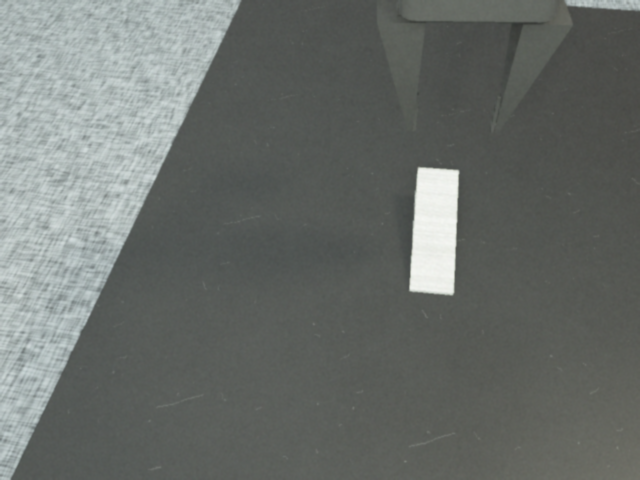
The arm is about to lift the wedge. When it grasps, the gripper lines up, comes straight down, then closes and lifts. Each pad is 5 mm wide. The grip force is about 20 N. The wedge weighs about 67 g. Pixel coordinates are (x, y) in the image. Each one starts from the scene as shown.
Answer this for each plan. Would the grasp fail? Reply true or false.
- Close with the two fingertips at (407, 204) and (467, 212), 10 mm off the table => false
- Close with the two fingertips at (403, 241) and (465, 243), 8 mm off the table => false
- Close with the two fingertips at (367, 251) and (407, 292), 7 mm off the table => true
